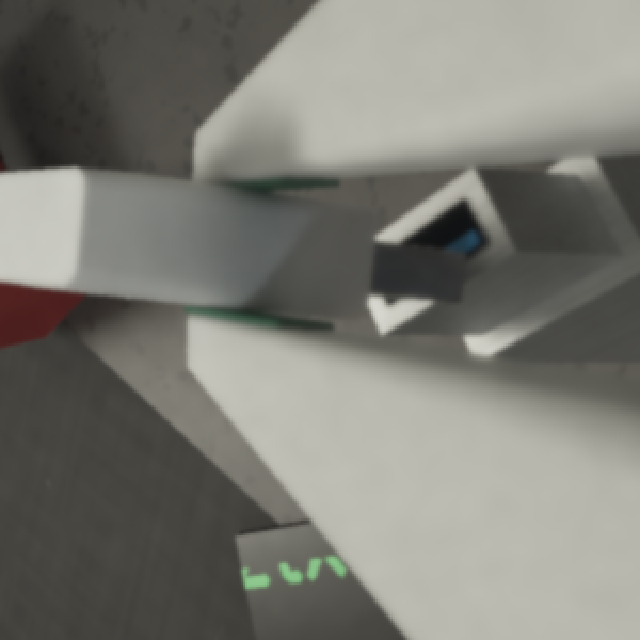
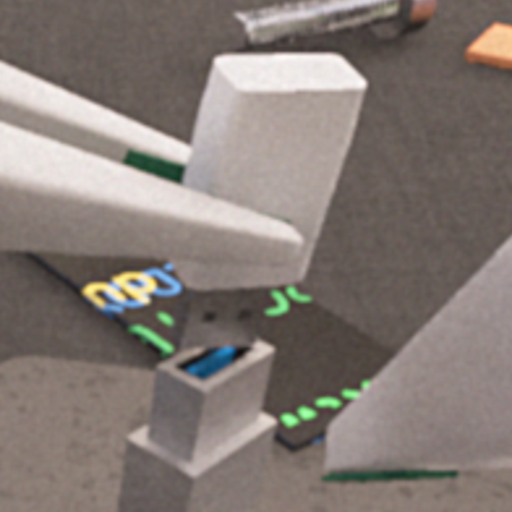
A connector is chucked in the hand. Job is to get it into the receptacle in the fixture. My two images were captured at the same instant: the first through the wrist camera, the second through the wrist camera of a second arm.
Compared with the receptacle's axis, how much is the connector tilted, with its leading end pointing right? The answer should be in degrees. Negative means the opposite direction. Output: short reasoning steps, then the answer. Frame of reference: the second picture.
Leading end at [212, 339]
30 mm back along its center line: [267, 147]
If it were straight, that would be at [249, 139]
The difference has a component of 19.9 px right
At about 8.12 px/mm, that's 19.9 / 8.12 = 2.5 mm
Its back end leans asin(2.5 / 30) = 5° that way, so its leading end points left
So: -5
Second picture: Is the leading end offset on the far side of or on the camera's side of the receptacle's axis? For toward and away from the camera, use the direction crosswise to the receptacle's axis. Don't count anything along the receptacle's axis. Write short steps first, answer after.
The second picture: leading end at [212, 339], receptacle at [216, 357]
The first picture: leading end at [411, 275], receptacle at [425, 254]
Let g be the gap along the axis, d the offset away from the second picture's camera, and s the offset to the right in the second picture
s ≈ -1.1 mm
In the second picture it looks 2.5 mm out along the axis: 0.84 g + 0.54 d = 2.5
In the first picture it looks 2.0 mm across the axis (down is positive): 0.89 d - 0.45 s = 2.0
Solving: g = 1.9 mm, d = 1.7 mm
So: Far side
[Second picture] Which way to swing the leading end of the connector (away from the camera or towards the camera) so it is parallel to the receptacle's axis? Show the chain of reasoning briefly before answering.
Leading end at [212, 339]
30 mm back along its center line: [267, 147]
If it were straight, that would be at [249, 139]
The difference has a component of 4.4 px towards the camera
At about 3.22 px/mm, that's 4.4 / 3.22 = 1.4 mm
Its back end leans asin(1.4 / 30) = 3° that way, so its leading end points away from the camera
So: Towards
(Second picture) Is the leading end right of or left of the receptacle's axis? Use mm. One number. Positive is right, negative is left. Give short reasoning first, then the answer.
Leading end at [212, 339], receptacle at [216, 357]
Gap along the axis ≈ 1.8 mm
Pushed straight in, it lands at [210, 350]
Its miss has a component of 7.7 px left
Scale that way ≈ 7.07 px/mm
Offset = 7.7 / 7.07 = 1.1 mm
So: -1.1
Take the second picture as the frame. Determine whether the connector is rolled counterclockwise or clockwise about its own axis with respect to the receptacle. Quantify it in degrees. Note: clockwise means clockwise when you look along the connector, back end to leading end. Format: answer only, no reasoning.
Clockwise, 31°
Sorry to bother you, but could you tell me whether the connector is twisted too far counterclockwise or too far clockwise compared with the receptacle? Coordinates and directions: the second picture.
Clockwise
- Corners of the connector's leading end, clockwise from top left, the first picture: [364, 249], [468, 252], [463, 303], [359, 296]
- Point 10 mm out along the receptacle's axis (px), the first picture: [340, 250]
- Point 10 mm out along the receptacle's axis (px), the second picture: [228, 297]
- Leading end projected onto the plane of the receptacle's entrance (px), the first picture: [426, 275]
